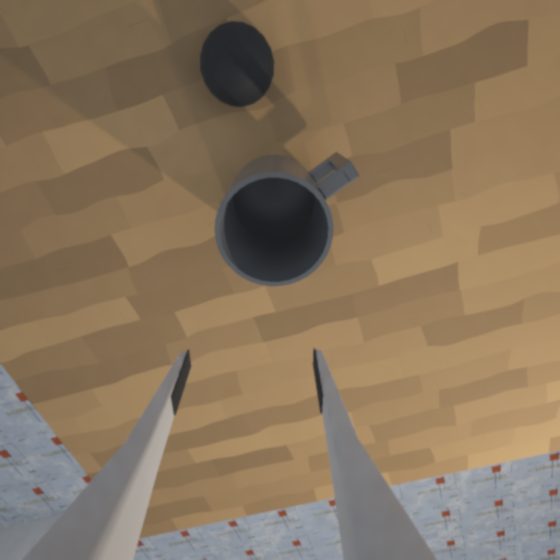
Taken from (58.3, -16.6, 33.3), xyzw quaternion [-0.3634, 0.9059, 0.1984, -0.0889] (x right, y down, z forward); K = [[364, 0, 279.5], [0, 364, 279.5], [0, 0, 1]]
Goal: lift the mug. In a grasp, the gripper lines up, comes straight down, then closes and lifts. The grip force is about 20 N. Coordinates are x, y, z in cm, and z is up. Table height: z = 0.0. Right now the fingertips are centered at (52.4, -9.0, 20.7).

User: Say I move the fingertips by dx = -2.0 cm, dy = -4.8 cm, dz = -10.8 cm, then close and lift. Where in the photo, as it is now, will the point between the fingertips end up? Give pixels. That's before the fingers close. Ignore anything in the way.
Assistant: (329, 232)

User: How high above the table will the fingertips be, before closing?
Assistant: 9.9 cm

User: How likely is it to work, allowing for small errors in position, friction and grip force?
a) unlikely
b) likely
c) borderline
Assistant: a
